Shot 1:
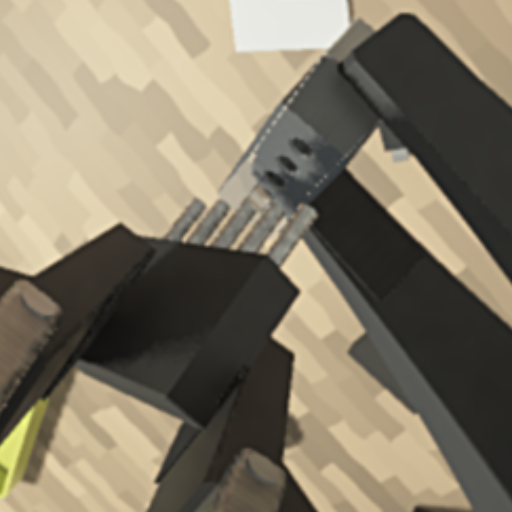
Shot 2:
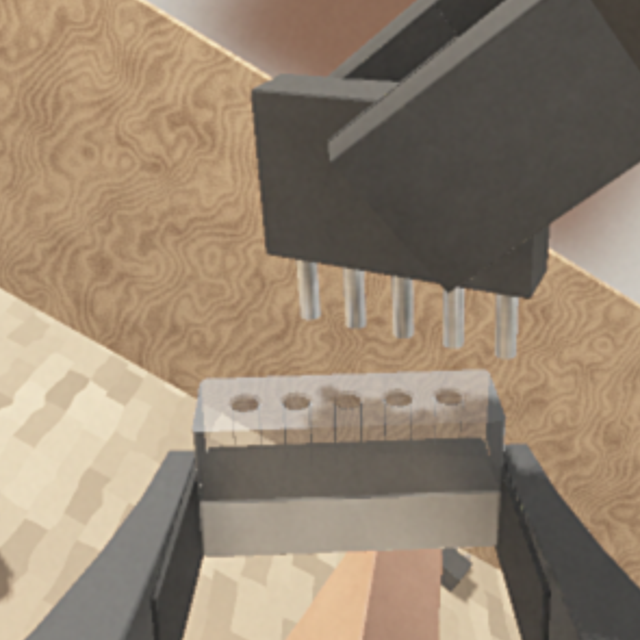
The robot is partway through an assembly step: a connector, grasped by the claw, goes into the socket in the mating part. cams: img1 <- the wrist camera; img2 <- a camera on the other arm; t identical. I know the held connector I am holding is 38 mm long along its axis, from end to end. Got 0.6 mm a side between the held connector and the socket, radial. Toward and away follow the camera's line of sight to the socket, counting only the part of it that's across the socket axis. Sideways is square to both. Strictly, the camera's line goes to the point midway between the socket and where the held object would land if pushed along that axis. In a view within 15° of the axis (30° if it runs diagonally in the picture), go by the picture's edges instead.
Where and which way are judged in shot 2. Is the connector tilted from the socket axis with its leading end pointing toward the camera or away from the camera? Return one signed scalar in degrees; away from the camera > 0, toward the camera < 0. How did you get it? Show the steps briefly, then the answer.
Leading end at (403, 333)
10 mm back along its center line: (402, 275)
If it were straight, that would be at (404, 273)
The difference has a component of 1.4 px toward the camera
At about 2.77 px/mm, that's 1.4 / 2.77 = 0.5 mm
Its back end leans asin(0.5 / 10) = 3° that way, so its leading end points away from the camera
So: 3

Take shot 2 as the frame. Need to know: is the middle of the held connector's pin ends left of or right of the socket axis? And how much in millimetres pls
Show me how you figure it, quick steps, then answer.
Leading end at (403, 333), socket at (347, 399)
Gap along the axis ≈ 11.1 mm
Pushed straight in, it lands at (402, 395)
Its miss has a component of 54.6 px right
Scale that way ≈ 6.36 px/mm
Offset = 54.6 / 6.36 = 8.6 mm
So: right, 8.6 mm

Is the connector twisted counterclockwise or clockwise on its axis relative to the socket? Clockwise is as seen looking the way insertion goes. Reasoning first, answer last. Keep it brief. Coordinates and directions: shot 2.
Across its leading end, its midline runs from (302, 313) to (515, 355)
Matched to the socket, that would run from (289, 341) to (517, 325)
So it's rolled about 28° clockwise
So: clockwise

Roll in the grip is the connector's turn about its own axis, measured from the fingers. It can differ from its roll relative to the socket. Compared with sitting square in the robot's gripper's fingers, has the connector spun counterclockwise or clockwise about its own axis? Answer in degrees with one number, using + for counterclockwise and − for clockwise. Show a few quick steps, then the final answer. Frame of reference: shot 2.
Across its leading end, its midline runs from (302, 313) to (515, 355)
Square in the fingers, that would run from (289, 341) to (517, 325)
So it's rolled about 28° clockwise
So: -28

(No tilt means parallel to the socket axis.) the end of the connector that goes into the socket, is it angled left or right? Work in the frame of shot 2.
right

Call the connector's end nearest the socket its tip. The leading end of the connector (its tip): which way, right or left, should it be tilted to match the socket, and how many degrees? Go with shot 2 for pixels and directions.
Left, 2°

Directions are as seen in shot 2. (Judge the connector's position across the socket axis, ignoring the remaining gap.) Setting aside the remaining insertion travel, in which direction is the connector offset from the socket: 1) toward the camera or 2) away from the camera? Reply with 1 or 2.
2
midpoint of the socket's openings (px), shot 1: (274, 180)
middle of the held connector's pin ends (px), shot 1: (249, 206)
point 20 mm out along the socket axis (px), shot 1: (210, 258)
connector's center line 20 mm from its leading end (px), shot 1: (182, 297)
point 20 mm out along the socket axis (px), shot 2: (346, 283)
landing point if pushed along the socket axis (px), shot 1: (286, 162)

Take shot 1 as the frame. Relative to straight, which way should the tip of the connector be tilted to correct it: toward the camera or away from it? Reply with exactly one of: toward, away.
away

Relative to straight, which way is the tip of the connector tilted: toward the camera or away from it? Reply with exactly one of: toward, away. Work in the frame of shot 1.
toward
